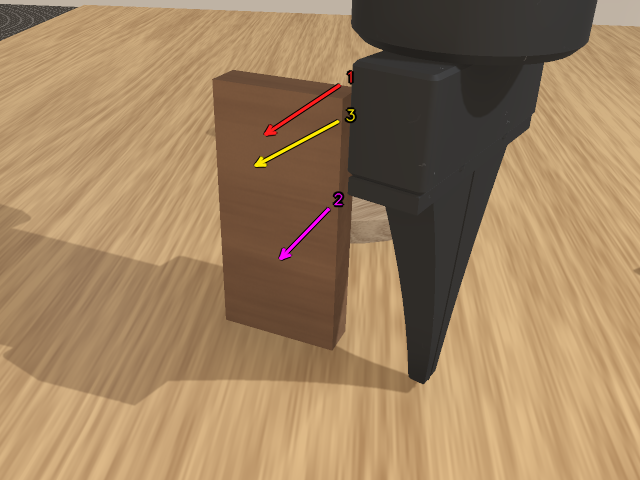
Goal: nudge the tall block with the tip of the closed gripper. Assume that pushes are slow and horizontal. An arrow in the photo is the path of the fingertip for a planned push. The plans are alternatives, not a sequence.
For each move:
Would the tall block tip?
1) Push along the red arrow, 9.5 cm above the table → Yes
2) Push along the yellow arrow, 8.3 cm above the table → Yes
